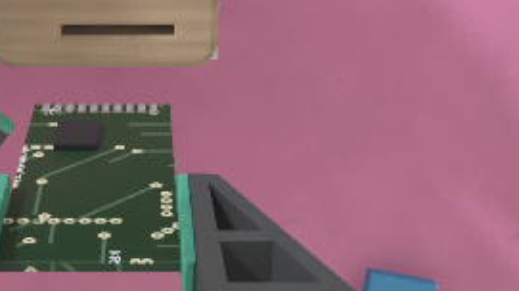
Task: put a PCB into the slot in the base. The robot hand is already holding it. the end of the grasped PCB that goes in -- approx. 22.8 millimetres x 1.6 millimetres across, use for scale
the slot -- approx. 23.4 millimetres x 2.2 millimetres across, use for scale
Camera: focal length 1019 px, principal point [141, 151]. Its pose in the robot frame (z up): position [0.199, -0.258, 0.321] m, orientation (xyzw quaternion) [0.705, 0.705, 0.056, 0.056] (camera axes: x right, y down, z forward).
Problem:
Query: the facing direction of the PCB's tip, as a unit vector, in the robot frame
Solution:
[-0.25, 0.00, -0.97]

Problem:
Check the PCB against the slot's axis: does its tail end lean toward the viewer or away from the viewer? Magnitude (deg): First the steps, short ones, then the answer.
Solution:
If it were straight, the PCB would be seen about 21° from end-on
It's seen about 21° from end-on
Its tail end leans 21 - 21 = 0°
=> 0°

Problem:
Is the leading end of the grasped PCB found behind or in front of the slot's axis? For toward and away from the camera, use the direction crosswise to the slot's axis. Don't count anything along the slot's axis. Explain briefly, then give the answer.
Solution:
Tip at [102, 108], slot at [117, 31]
Gap along the axis ≈ 41.8 mm
Pushed straight in, it lands at [109, 35]
Its miss has a component of 5.4 px away from the viewer
Scale that way ≈ 4.66 px/mm
Offset = 5.4 / 4.66 = 1.2 mm
=> behind

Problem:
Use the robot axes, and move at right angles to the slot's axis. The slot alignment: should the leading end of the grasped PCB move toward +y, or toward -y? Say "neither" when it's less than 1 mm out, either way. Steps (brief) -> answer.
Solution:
Move to the right ≈ 1.5 mm, along [0.09, 1.00, -0.02]
Move away from the viewer ≈ -1.2 mm, along [0.96, -0.09, -0.25]
y: 1.5 × 1.0 + -1.2 × -0.09 = 1.6 mm
=> +y

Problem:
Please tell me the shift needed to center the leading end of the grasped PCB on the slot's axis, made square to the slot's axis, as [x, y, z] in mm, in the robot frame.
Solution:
[-1.0, 1.6, 0.3]

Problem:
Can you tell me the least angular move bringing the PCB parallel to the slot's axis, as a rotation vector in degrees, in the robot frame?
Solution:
[0, 0, 0]

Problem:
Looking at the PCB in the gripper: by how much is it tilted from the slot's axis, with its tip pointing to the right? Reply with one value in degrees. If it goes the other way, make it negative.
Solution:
0

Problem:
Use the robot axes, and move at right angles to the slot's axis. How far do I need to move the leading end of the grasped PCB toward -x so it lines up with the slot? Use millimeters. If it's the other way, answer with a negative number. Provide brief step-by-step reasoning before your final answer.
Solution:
Move to the right ≈ 1.5 mm, along [0.09, 1.00, -0.02]
Move away from the viewer ≈ -1.2 mm, along [0.96, -0.09, -0.25]
x: 1.5 × 0.09 + -1.2 × 0.96 = -1.0 mm
=> 1.0

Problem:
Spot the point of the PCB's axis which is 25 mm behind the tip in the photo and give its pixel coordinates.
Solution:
[96, 169]

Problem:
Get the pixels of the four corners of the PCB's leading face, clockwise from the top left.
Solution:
[35, 103], [169, 103], [169, 112], [35, 112]

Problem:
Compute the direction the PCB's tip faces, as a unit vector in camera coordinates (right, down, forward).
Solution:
[0.00, -0.40, 0.92]

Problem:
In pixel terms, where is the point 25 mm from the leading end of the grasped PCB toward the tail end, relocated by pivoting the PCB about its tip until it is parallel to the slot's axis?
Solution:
[96, 169]
